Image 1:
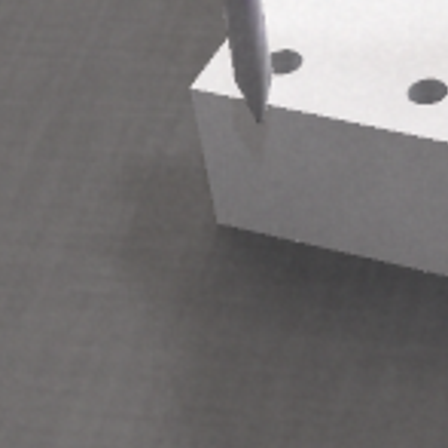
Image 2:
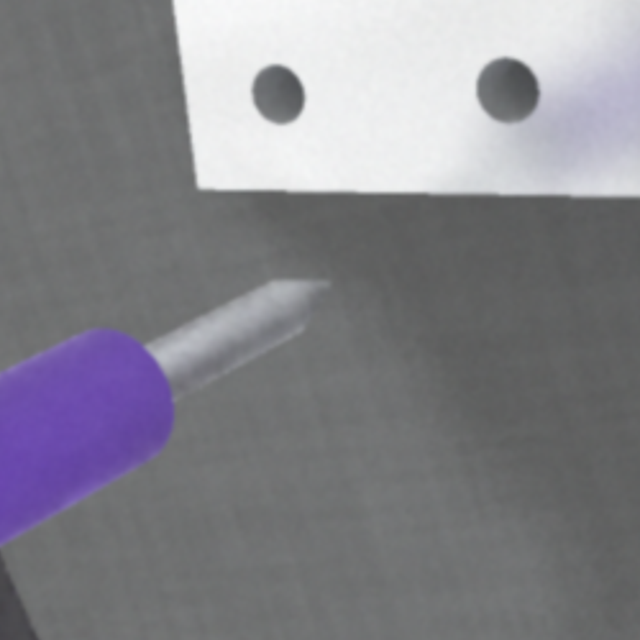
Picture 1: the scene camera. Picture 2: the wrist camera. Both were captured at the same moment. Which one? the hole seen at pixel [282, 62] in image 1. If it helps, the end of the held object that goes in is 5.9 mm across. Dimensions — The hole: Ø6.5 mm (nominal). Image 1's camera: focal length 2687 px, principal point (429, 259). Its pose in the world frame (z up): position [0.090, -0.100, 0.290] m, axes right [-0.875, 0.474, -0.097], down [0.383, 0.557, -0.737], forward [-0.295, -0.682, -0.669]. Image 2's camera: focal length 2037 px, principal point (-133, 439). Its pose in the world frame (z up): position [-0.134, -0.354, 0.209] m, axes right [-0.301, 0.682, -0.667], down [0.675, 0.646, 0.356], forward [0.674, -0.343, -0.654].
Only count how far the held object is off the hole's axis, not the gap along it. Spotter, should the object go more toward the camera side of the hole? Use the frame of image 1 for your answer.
No
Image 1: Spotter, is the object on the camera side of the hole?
Yes
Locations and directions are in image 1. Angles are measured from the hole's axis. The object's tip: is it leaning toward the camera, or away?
toward
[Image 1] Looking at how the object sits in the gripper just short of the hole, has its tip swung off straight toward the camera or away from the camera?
Its tip has swung 2° toward the camera.
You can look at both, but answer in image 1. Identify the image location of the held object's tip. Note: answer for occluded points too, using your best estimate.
(260, 123)
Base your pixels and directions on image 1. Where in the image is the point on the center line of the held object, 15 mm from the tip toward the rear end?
(248, 43)
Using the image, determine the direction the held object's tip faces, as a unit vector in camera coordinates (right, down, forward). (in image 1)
[0.08, 0.76, 0.65]
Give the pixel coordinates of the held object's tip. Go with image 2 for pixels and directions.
(329, 284)
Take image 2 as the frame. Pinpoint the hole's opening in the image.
(278, 94)
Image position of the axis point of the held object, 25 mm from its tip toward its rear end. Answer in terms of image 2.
(193, 355)
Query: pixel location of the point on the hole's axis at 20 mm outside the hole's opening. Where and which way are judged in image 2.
(168, 145)
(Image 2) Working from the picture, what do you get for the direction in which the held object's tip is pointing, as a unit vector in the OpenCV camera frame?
[0.67, -0.32, 0.67]
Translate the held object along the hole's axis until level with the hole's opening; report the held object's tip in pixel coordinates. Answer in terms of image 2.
(349, 272)
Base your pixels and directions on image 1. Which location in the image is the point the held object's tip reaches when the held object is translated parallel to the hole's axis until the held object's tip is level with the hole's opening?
(264, 143)
